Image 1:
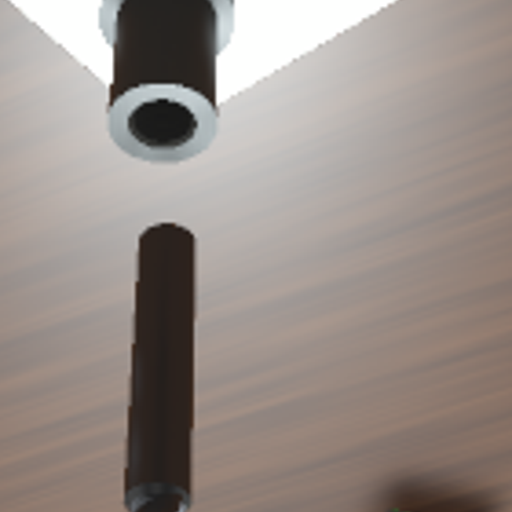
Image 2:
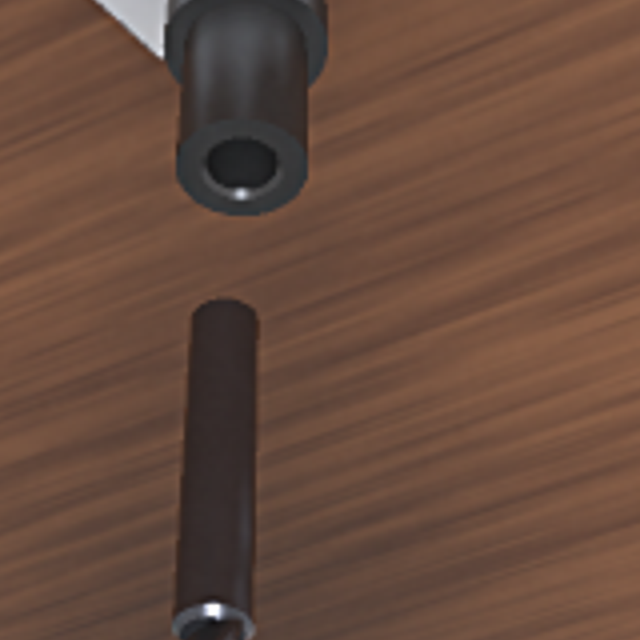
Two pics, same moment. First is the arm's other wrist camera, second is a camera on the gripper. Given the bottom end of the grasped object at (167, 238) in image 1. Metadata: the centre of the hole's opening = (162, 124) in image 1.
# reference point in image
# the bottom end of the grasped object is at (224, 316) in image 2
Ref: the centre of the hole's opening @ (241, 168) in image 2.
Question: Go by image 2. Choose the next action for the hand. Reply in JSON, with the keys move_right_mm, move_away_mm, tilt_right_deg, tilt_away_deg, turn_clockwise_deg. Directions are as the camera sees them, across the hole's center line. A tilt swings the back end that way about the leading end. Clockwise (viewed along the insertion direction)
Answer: {"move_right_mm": 1.0, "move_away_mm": -0.9, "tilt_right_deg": 0, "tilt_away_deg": 0, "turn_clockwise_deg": 0}

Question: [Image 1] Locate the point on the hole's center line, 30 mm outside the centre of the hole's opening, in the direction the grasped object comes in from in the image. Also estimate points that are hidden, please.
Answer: (151, 368)

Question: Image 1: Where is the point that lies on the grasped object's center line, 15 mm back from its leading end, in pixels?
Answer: (162, 372)

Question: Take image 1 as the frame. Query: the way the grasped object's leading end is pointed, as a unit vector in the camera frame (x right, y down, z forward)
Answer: [0.00, -0.60, 0.80]

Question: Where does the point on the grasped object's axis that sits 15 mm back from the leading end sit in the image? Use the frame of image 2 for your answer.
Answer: (218, 475)

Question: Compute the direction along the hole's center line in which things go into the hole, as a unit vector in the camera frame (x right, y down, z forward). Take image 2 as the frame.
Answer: [0.00, -0.60, 0.80]

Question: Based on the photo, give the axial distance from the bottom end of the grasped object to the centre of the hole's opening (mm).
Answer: 16.1

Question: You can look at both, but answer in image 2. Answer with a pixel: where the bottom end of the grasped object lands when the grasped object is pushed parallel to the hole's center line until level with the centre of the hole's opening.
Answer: (230, 175)

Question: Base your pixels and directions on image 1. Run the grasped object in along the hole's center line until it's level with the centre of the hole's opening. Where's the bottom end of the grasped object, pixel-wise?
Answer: (171, 118)
